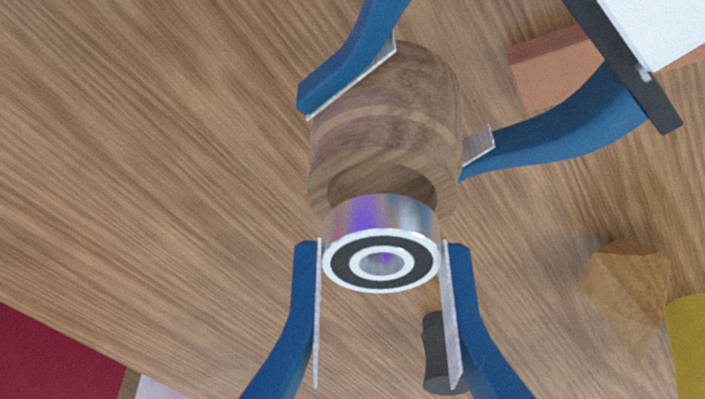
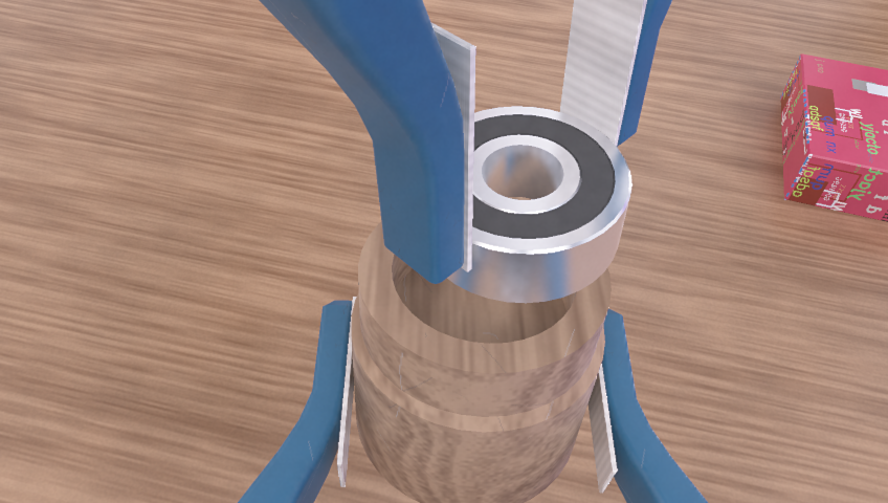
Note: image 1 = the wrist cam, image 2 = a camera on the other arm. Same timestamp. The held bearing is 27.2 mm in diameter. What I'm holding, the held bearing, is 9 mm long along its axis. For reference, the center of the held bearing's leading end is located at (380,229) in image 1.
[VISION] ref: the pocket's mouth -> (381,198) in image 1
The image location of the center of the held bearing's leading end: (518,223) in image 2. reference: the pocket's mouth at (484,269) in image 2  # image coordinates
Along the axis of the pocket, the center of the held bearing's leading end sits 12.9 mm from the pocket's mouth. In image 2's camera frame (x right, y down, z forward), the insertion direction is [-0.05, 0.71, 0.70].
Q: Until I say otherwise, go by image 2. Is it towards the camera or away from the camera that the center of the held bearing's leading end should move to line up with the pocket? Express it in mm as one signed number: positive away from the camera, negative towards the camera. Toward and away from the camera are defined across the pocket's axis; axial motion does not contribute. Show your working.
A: Image 2: leading end at (518,223), pocket at (484,269)
Image 1: leading end at (380,229), pocket at (381,198)
Let g be the gap along the axis, d the offset away from image 2's camera, and s the offset to the right in image 2
s ≈ 3.7 mm
In image 2 it looks 6.8 mm out along the axis: 0.7 g + 0.72 d - 0.02 s = 6.8
In image 1 it looks 0.3 mm across the axis (right is positive): -0.82 d - 0.58 s = 0.3
Solving: g = 12.9 mm, d = -3.0 mm
So: 3.0
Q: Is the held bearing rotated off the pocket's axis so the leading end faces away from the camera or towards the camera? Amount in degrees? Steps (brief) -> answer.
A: Leading end at (518,223)
10 mm back along its center line: (522,168)
If it were straight, that would be at (527,165)
The difference has a component of 3.7 px towards the camera
At about 4.86 px/mm, that's 3.7 / 4.86 = 0.8 mm
Its back end leans asin(0.8 / 10) = 5° that way, so its leading end points away from the camera
So: 5 degrees away
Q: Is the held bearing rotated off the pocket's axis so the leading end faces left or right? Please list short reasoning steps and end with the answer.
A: Leading end at (518,223)
10 mm back along its center line: (522,168)
If it were straight, that would be at (527,165)
The difference has a component of 4.4 px left
At about 7.98 px/mm, that's 4.4 / 7.98 = 0.6 mm
Its back end leans asin(0.6 / 10) = 3° that way, so its leading end points right
So: right
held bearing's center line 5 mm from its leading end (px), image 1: (381,247)
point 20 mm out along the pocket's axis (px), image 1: (376,266)
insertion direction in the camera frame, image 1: [0.09, -0.79, 0.61]
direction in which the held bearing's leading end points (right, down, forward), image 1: [0.00, -0.79, 0.61]
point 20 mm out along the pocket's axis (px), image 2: (498,164)
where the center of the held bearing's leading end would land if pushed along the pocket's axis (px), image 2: (507,287)
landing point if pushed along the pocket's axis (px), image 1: (383,186)
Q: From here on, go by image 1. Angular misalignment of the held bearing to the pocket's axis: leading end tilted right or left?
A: left
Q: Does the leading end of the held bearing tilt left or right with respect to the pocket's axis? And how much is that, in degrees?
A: 5 degrees left
